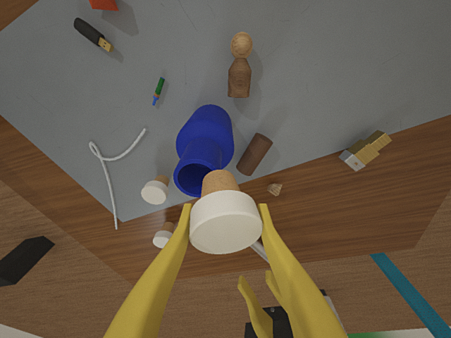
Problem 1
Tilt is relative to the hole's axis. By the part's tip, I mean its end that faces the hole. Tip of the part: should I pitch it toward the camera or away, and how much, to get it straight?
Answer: Away, 4°
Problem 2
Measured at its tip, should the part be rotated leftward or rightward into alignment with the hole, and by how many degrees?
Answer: Rightward, 9°
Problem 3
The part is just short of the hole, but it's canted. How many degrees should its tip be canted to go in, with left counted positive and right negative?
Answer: -9°
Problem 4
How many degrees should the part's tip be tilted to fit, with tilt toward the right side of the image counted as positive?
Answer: 9°
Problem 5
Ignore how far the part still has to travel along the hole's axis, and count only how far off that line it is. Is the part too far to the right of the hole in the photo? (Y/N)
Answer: Y
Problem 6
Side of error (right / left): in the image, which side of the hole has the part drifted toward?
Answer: Right
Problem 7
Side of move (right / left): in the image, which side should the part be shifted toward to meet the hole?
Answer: Left
